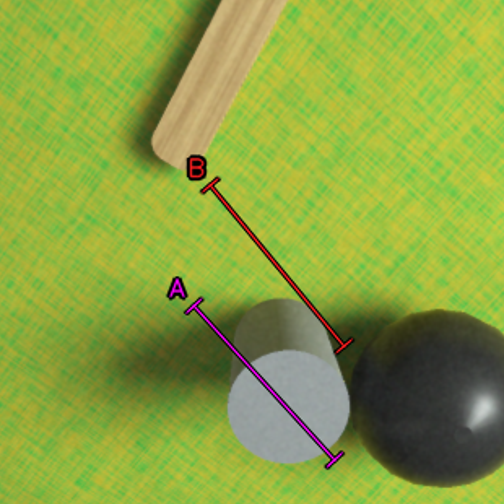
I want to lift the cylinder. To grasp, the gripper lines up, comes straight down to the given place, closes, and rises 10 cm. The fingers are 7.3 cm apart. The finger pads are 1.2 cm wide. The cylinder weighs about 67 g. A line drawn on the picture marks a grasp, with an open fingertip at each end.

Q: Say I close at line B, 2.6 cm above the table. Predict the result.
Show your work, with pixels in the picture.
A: Open fingertips: [210, 185] and [344, 346]
Way in: a finger hits the cylinder at [349, 401].
Answer: A finger hits the cylinder on the way in.
